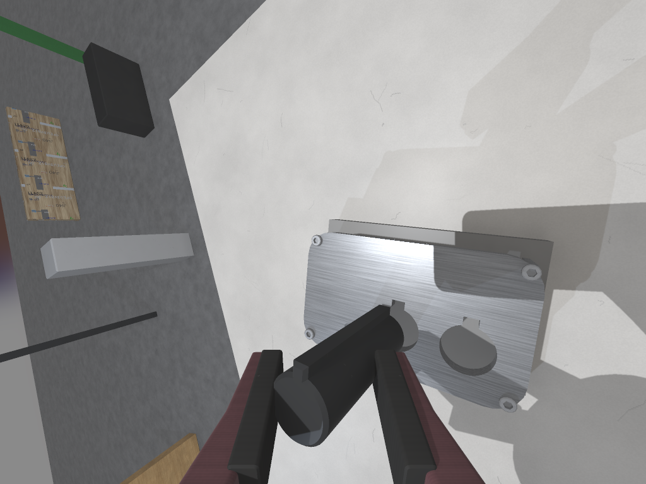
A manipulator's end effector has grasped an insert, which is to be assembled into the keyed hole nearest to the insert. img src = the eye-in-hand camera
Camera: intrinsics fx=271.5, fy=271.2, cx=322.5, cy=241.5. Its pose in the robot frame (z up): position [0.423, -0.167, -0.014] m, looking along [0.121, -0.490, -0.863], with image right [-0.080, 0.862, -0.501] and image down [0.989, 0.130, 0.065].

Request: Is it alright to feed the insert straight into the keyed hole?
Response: No. Swing the insert's tail end 4.0 deg right, pivoting on its leading end. Move the insert 5.6 mm right and 2.3 mm toward the top of the picture. Then guide it straight in.
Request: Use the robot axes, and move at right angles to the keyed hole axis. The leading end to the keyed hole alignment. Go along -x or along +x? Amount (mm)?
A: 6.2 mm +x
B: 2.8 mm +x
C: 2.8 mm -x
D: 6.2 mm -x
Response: C
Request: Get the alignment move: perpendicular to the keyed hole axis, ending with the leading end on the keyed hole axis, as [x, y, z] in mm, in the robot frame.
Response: [-2.8, 5.3, 0.0]
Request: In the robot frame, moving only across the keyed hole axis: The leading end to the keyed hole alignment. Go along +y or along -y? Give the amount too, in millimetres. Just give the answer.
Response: +y, 5.3 mm
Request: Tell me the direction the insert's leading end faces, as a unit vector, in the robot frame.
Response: [0.00, 0.07, -1.00]
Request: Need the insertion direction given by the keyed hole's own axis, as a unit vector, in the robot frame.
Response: [0.00, 0.00, -1.00]
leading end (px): x=383, y=333
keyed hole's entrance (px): x=395, y=329
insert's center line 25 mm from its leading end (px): x=361, y=352
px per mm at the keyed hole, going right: 2.0
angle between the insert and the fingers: 36.8 deg
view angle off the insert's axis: 30.3 deg
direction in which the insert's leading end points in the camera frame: [0.56, -0.06, 0.83]
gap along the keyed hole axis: 1.8 mm
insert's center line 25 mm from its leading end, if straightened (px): x=364, y=353
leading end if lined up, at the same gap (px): x=394, y=330
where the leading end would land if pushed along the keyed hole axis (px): x=384, y=331
